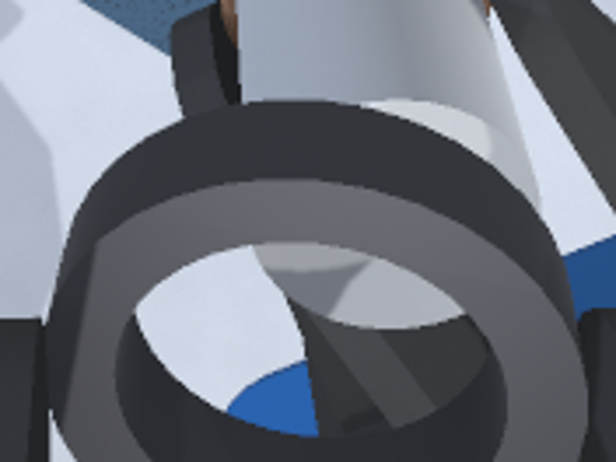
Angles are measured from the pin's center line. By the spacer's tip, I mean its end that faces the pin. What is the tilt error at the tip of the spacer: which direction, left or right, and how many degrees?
Right, 6°
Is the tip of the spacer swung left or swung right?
It's swung right.
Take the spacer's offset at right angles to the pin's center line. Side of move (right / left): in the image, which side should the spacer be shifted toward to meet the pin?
Right
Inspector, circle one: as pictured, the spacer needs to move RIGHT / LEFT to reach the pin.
Right
